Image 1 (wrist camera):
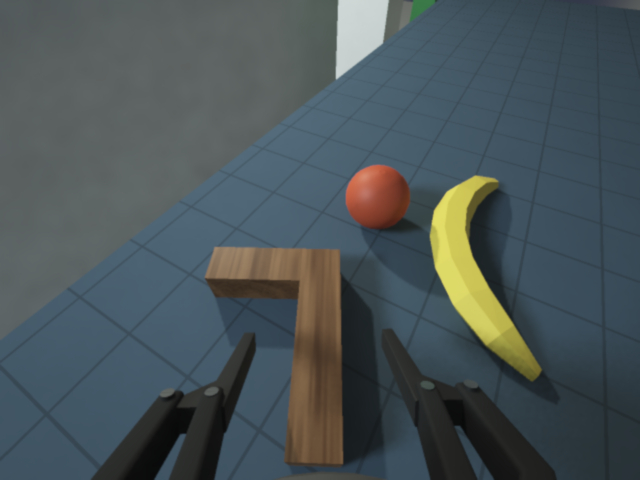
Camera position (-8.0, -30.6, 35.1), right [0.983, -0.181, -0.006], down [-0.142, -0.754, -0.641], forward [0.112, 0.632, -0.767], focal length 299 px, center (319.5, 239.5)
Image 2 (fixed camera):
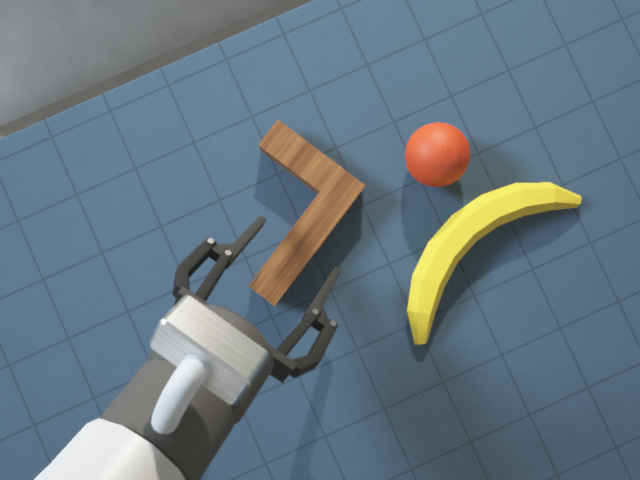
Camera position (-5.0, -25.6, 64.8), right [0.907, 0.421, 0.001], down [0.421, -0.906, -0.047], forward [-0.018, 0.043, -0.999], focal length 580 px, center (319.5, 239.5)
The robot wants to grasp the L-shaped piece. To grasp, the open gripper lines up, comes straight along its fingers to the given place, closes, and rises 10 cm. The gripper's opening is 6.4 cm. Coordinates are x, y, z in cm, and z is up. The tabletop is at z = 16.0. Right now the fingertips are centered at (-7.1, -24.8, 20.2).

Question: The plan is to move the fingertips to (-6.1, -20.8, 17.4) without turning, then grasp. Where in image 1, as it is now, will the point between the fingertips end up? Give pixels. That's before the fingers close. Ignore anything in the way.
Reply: (322, 294)

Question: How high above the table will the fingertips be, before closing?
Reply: 1.4 cm

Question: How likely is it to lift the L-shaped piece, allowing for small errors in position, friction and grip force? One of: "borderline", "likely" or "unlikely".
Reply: likely

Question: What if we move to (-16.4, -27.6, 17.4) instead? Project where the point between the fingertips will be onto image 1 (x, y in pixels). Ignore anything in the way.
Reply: (140, 453)

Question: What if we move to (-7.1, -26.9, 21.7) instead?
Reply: (327, 372)
